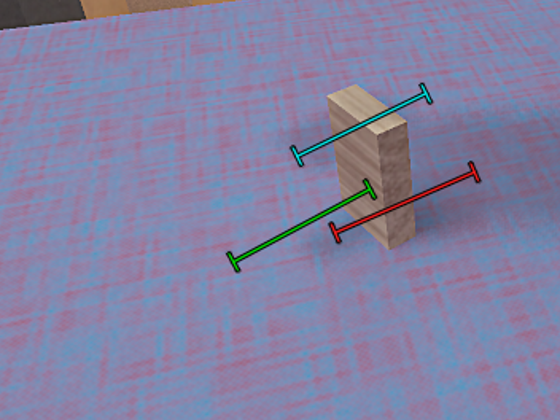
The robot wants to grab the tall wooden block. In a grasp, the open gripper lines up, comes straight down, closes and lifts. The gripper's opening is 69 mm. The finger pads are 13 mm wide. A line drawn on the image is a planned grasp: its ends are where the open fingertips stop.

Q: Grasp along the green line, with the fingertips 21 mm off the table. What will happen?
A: A finger hits the tall wooden block on the way in.
